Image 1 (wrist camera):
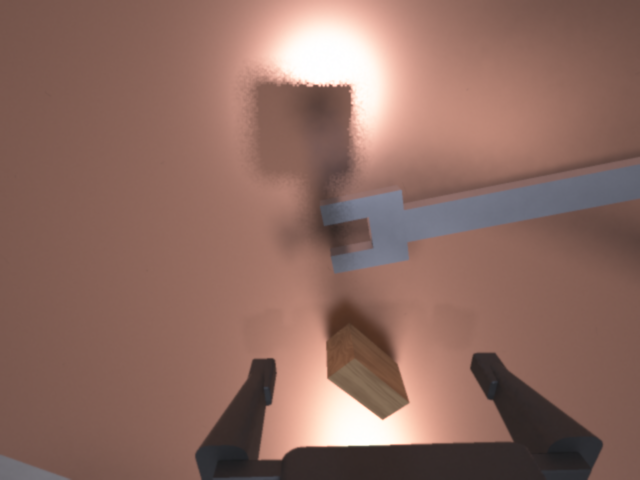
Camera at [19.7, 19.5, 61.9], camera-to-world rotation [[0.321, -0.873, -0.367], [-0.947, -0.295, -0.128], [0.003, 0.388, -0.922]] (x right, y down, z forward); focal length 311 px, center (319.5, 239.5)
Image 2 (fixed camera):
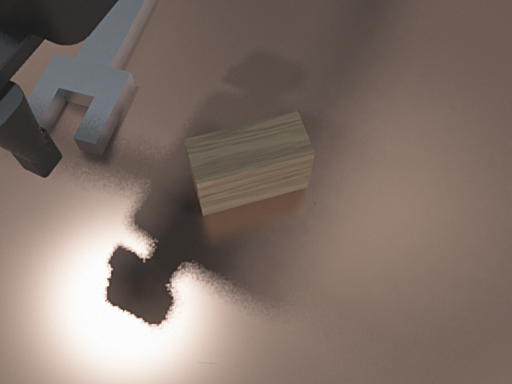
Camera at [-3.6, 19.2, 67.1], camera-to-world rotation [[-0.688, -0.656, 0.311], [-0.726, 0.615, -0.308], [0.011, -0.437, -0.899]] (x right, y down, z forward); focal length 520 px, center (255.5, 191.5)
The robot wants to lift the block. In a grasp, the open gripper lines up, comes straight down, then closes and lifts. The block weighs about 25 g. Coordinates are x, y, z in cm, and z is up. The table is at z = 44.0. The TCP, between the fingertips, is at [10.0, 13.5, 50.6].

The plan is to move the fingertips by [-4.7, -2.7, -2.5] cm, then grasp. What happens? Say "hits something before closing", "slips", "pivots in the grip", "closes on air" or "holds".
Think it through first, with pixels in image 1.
Open fingertips: [303, 401] and [453, 397]
Their height above the table: 4.1 cm
Way in: clear.
Between the pads: nothing. They close 0.7 cm short of it.
Answer: closes on air

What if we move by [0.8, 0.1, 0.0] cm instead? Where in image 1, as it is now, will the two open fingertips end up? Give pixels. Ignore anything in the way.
[278, 352] and [477, 347]

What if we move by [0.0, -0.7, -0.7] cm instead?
[291, 358] and [476, 353]

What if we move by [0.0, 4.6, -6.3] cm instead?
[219, 274] and [363, 270]

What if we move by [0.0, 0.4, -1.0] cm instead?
[272, 349] and [455, 344]
